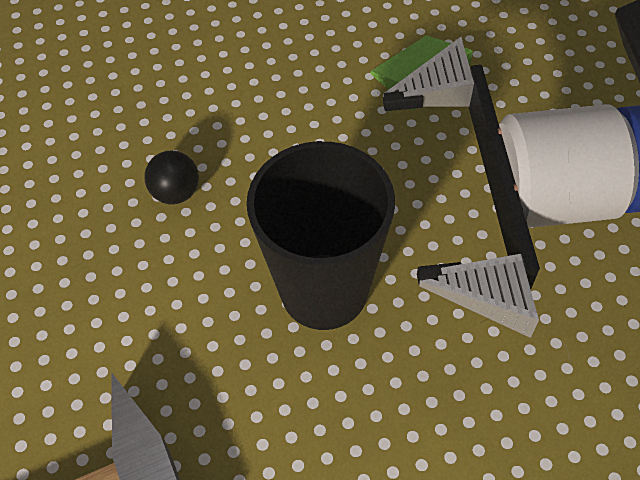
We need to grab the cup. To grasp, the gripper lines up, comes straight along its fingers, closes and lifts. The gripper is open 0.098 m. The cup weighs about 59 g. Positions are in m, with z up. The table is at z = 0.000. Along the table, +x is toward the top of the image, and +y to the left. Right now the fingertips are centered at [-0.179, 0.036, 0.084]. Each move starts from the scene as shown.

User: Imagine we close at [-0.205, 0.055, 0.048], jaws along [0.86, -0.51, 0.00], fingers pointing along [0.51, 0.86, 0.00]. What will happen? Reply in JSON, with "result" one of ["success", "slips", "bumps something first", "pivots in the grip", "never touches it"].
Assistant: {"result": "slips"}

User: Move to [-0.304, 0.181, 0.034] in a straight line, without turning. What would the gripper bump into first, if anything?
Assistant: The cup

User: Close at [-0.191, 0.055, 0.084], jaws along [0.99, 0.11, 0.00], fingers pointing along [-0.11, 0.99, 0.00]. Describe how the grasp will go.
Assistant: It slips out as the fingers close.
